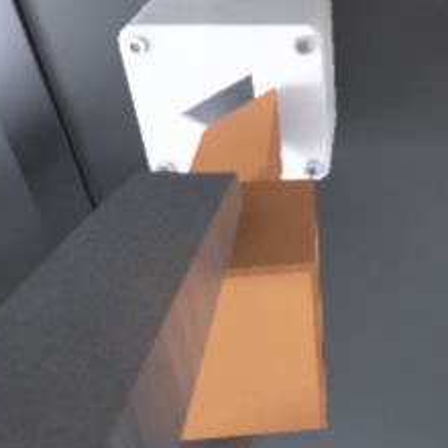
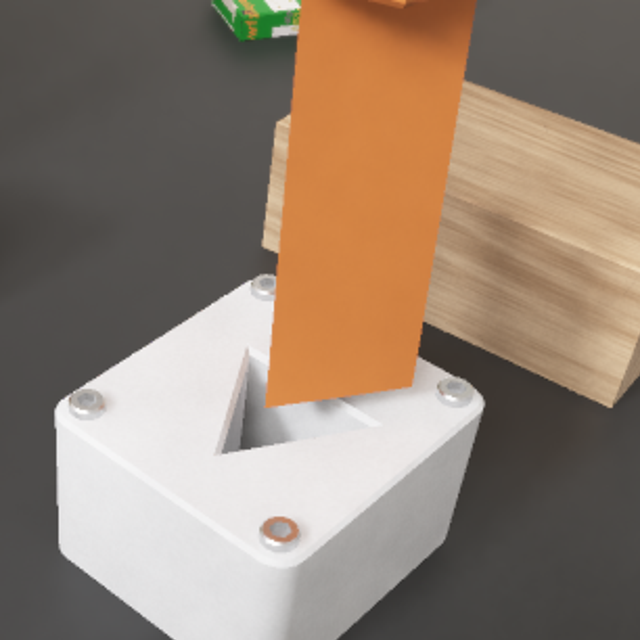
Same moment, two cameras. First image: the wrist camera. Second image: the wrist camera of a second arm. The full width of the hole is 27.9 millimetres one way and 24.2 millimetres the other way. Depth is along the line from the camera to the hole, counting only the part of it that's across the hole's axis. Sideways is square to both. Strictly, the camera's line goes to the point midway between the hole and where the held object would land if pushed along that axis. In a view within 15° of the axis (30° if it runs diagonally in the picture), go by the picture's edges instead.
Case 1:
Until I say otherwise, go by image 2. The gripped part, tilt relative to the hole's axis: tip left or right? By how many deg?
2° right
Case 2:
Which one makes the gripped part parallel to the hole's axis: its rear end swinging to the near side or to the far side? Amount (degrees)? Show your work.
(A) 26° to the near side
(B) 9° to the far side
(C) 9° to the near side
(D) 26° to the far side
Tip at (321, 374)
50 mm back along its center line: (354, 93)
If it were straight, that would be at (364, 116)
The difference has a component of 25.5 px to the far side
At about 3.21 px/mm, that's 25.5 / 3.21 = 7.9 mm
Its rear end leans asin(7.9 / 50) = 9° that way, so its tip points to the near side
Final answer: C
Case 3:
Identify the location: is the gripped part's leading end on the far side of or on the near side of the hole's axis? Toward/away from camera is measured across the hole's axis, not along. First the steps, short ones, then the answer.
Image 2: tip at (321, 374), hole at (281, 406)
Image 1: tip at (254, 128), hole at (231, 114)
Let g be the gap along the axis, d the offset away from image 2's camera, and s the offset to the right in image 2
s ≈ 6.1 mm
In image 2 it looks 6.5 mm out along the axis: 0.76 g + 0.65 d - 0.01 s = 6.5
In image 1 it looks 1.2 mm out along the axis: 0.53 g - 0.73 d + 0.43 s = 1.2
Solving: g = 4.3 mm, d = 5.1 mm
Final answer: far side
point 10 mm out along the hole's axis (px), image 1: (225, 130)
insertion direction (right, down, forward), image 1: [0.02, -0.55, 0.83]
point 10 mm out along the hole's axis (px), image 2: (287, 362)
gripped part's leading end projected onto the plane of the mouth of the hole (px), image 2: (318, 393)
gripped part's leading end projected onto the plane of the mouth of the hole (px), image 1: (256, 121)
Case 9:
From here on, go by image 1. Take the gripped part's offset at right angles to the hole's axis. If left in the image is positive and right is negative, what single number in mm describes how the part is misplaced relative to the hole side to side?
-7.9 mm
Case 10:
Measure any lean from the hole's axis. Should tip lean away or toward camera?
toward
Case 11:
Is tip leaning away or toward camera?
away
